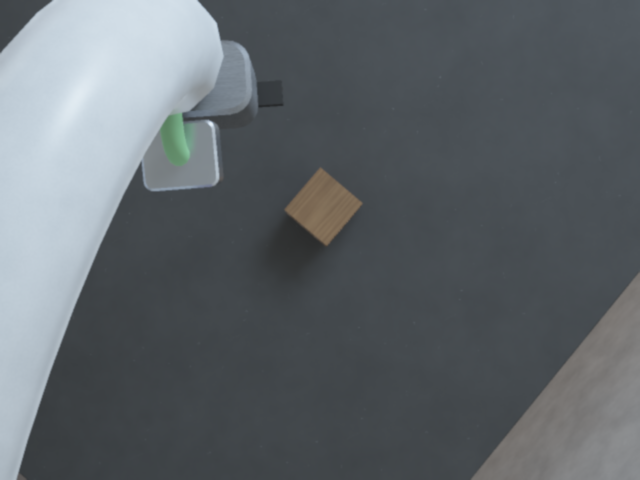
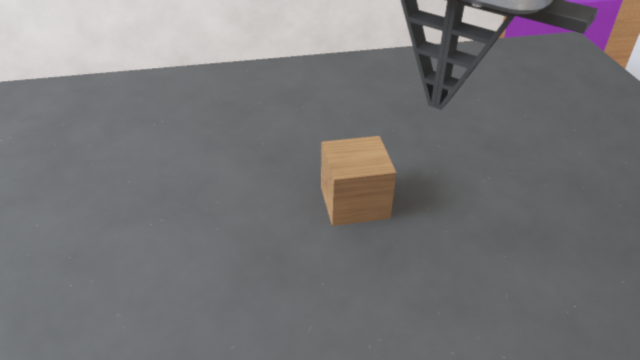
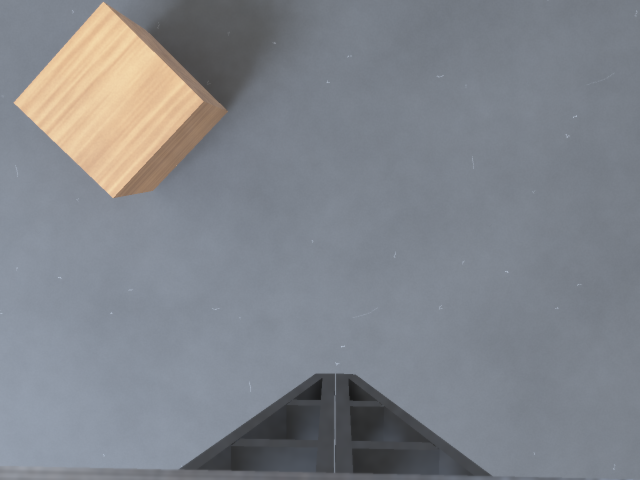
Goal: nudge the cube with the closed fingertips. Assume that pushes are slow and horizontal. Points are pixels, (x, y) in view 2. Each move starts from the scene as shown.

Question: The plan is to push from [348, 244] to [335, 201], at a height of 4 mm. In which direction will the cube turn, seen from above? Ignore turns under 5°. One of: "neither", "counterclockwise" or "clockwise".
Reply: clockwise

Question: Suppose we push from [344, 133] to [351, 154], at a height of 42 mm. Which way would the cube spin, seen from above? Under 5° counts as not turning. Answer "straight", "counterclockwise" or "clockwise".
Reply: straight

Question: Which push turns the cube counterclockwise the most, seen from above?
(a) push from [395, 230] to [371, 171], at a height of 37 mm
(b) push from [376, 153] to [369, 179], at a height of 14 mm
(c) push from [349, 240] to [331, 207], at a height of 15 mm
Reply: (a)

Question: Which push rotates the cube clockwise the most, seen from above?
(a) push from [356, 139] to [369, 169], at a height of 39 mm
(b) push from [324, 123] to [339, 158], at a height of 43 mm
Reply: (a)

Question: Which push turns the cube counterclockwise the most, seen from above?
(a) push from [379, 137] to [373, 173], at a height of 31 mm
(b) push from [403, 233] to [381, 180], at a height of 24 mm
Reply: (b)
